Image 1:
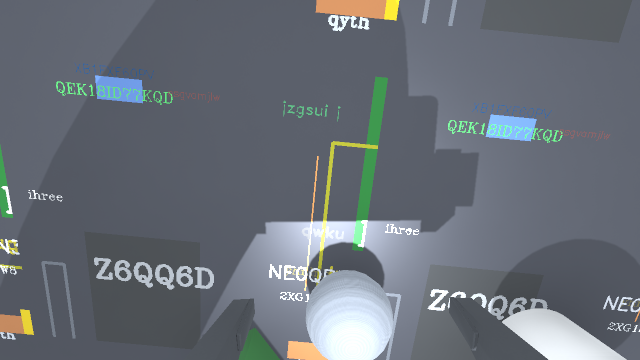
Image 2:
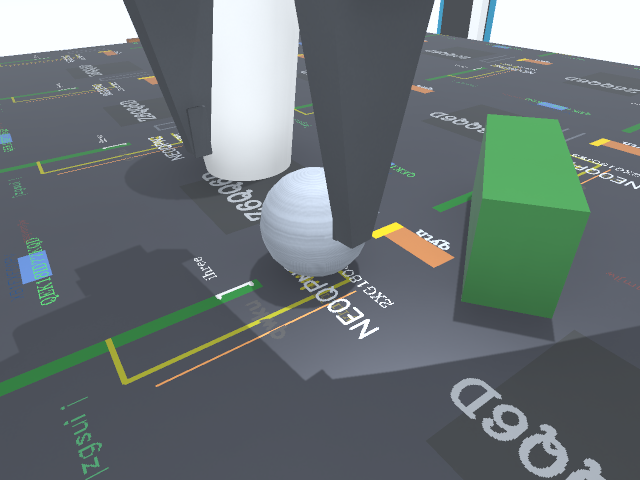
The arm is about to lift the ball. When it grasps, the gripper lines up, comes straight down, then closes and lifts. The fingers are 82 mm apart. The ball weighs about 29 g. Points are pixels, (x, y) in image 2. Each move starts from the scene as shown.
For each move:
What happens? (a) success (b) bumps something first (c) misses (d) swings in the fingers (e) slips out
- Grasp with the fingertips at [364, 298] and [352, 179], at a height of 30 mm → e
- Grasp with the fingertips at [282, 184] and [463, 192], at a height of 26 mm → b
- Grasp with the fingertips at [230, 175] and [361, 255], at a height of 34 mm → e
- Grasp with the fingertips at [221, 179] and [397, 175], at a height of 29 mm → c
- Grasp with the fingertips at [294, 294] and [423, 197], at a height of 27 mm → c
